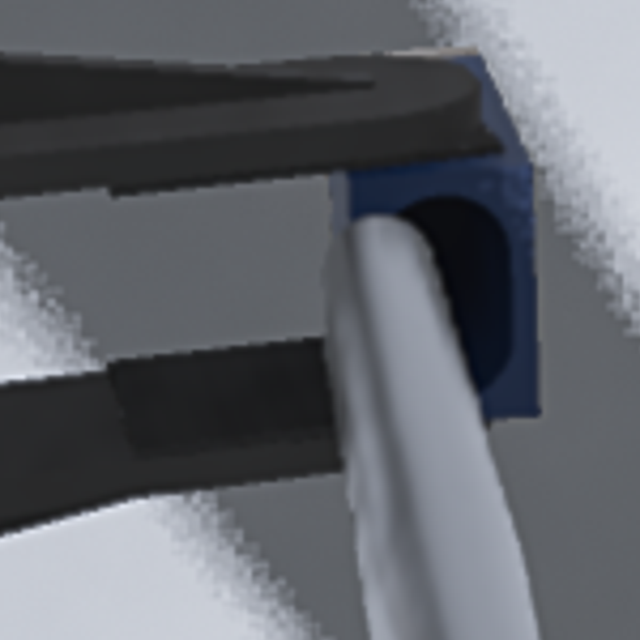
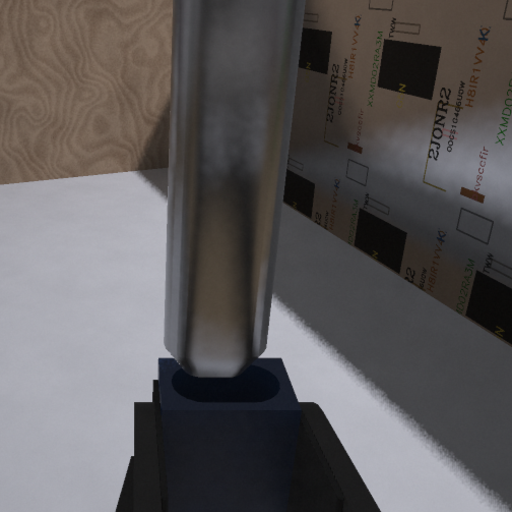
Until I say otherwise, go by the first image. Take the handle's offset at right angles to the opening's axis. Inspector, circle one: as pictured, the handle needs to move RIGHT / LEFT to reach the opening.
Right

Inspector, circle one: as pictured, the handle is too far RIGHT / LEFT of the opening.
Left

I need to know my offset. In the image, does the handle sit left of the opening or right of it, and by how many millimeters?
Left of it, 5 mm

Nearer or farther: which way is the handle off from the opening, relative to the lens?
Nearer

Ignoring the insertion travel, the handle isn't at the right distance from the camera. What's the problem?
It's too close to the camera.
